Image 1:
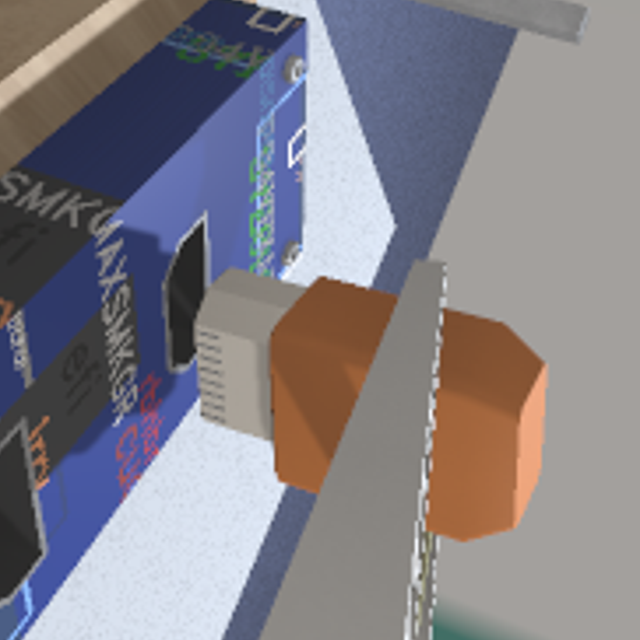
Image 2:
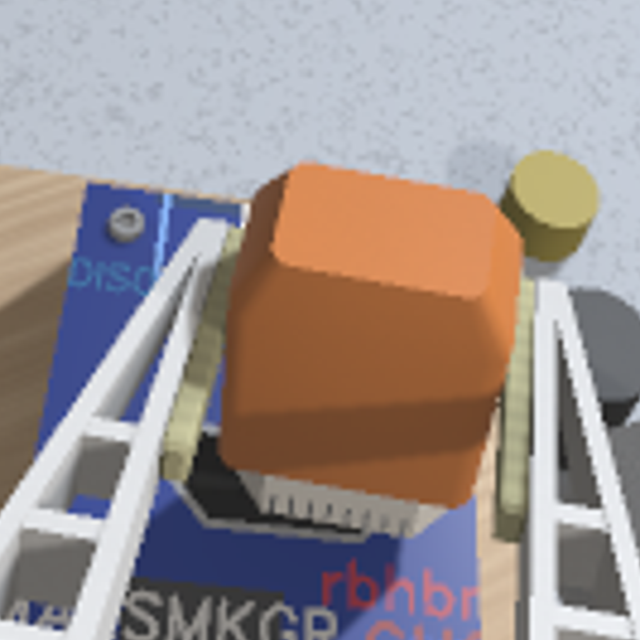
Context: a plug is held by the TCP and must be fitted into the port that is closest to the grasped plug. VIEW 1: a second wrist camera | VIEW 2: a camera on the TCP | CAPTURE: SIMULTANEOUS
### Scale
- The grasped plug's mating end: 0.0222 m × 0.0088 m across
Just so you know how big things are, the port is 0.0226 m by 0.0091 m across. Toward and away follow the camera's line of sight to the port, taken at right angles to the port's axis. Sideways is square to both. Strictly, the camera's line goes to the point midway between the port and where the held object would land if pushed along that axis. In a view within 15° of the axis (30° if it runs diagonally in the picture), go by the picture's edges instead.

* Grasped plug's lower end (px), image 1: [215, 352]
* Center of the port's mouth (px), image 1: [187, 302]
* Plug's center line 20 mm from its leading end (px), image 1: [349, 392]
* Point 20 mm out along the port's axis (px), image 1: [322, 351]
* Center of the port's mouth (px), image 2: [285, 483]
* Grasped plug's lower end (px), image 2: [343, 483]
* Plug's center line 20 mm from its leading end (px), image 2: [360, 380]
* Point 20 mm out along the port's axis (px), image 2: [323, 381]
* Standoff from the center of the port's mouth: 5.3 mm
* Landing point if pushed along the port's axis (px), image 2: [332, 508]
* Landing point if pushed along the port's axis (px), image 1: [180, 340]

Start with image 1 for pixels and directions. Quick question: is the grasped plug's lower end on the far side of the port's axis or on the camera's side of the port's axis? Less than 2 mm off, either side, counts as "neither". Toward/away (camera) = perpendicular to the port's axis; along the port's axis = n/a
Far side

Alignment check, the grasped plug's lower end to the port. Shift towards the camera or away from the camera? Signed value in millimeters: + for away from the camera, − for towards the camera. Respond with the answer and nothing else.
-2.7

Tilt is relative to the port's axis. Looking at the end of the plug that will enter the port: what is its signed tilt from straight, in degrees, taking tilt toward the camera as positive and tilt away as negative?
-6.2°

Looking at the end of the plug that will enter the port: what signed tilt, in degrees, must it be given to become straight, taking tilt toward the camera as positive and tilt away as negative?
6.2°

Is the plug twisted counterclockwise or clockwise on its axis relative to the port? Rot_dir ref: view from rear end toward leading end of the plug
Clockwise

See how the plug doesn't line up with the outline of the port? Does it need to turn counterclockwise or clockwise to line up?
counterclockwise

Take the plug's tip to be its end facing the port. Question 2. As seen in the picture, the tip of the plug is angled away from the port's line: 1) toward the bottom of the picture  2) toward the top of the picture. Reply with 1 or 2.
1

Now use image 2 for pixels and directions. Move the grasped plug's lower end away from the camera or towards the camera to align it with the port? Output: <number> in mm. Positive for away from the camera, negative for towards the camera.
0.4

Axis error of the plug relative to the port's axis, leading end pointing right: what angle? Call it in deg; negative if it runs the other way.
6.4

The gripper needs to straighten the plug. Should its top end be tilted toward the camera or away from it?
away
